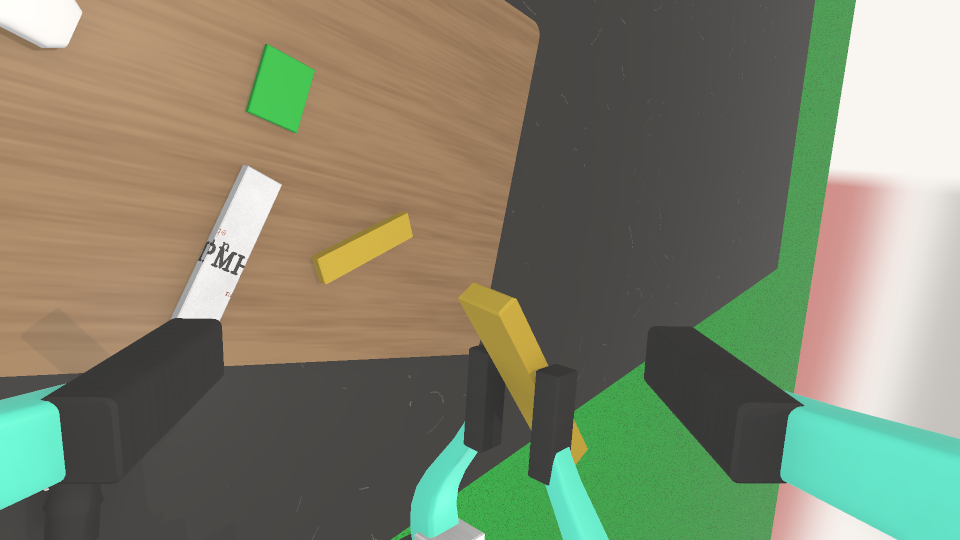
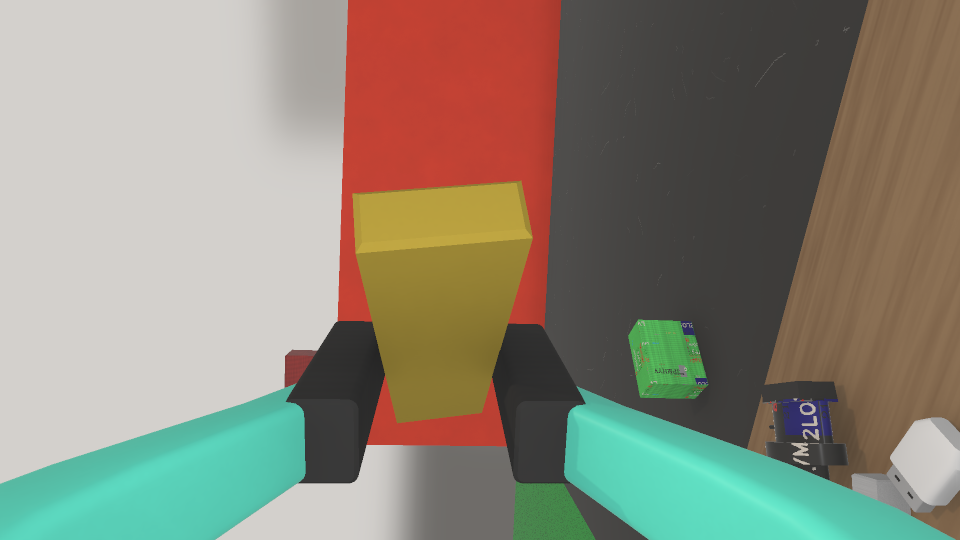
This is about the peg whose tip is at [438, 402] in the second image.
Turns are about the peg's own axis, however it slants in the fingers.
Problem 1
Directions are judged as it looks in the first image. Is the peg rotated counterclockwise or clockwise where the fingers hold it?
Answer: clockwise
